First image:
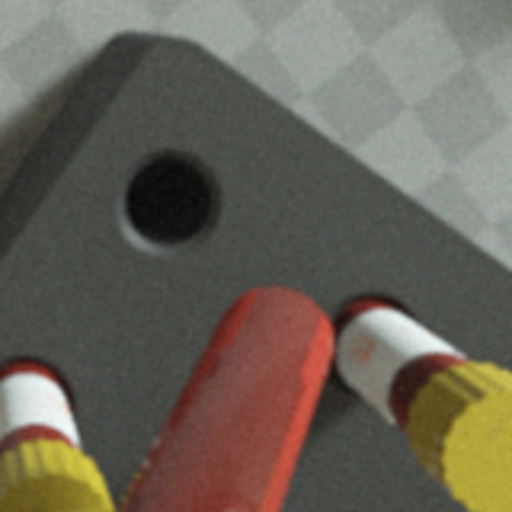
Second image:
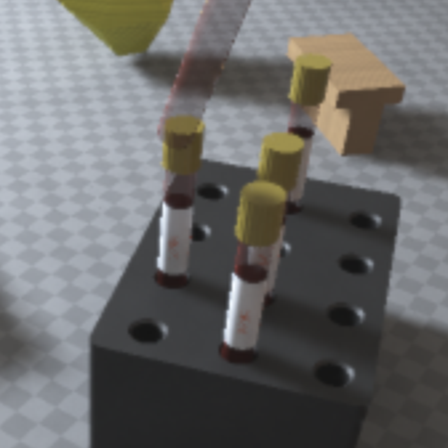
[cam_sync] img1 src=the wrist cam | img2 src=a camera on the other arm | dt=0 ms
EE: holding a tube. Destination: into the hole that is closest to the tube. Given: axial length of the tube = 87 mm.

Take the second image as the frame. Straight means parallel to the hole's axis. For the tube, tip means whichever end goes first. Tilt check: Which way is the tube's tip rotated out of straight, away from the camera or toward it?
The tip is rotated 13° away from the camera.
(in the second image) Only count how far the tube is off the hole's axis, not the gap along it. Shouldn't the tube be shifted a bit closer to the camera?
Yes
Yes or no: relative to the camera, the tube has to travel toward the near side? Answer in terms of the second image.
Yes
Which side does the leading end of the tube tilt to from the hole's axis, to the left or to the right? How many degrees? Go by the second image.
left, 14°
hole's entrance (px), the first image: (168, 203)
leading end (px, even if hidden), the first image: (275, 338)
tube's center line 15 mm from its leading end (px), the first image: (244, 410)
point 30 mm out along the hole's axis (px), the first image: (211, 239)
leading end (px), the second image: (173, 137)
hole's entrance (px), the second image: (147, 330)
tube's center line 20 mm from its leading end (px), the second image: (202, 66)
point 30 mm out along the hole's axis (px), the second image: (153, 238)
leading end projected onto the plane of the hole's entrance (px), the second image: (159, 326)
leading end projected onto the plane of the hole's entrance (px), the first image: (177, 241)
